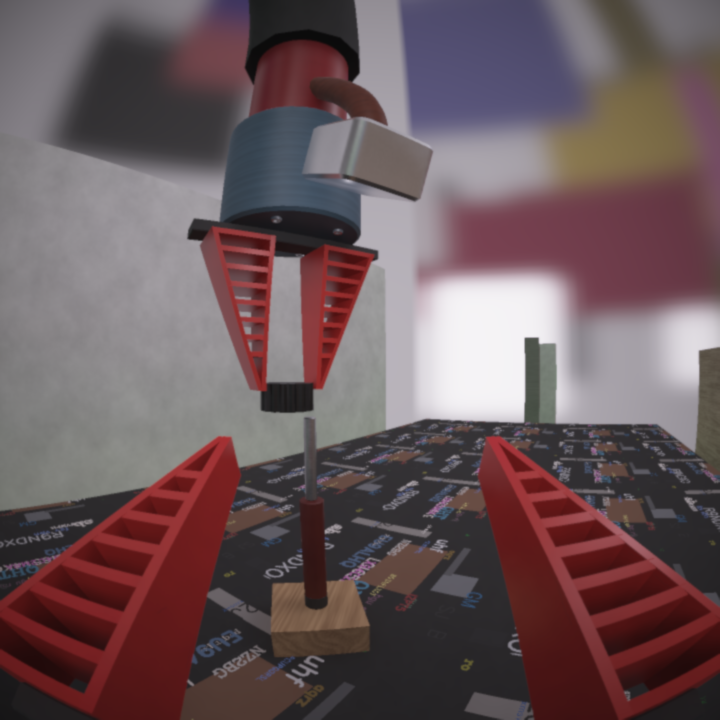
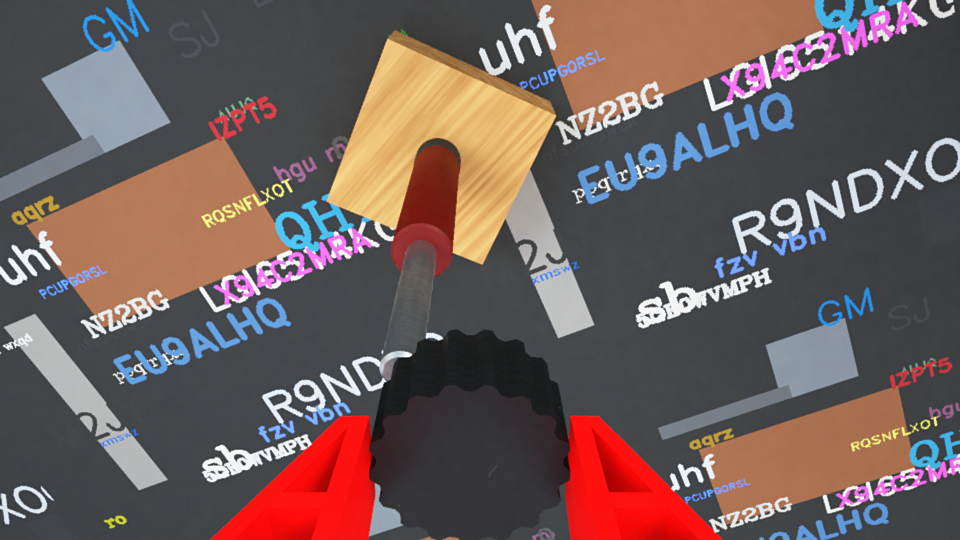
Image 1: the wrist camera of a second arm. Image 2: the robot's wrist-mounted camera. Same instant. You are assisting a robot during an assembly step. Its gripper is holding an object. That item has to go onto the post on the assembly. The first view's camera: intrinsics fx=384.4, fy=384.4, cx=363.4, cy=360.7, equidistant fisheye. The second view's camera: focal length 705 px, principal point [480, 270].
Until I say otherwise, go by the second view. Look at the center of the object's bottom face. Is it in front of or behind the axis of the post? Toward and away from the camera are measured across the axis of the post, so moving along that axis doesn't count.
Behind
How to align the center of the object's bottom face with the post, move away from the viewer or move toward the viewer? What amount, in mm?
Toward, 3 mm
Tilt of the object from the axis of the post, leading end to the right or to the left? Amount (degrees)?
0°
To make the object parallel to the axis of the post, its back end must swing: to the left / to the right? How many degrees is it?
0°
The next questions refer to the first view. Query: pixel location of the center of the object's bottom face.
[287, 410]
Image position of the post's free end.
[309, 417]
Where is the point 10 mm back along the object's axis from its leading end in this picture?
[287, 390]
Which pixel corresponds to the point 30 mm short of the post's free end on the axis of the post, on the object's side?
[309, 359]
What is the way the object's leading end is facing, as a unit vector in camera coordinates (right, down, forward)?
[0.00, 1.00, -0.02]
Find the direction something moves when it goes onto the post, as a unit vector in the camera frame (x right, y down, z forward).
[0.00, 1.00, -0.02]
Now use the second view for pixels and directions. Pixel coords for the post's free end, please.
[400, 371]
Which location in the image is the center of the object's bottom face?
[470, 406]
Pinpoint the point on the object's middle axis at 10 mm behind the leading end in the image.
[470, 449]
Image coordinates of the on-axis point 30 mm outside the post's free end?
[374, 514]
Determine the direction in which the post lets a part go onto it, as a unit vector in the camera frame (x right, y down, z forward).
[0.00, -0.43, 0.90]
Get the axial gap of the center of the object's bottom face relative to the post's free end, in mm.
4 mm
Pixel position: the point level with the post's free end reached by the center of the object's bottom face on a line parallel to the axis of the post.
[470, 391]
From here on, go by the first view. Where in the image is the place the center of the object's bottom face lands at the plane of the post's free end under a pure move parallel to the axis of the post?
[287, 417]
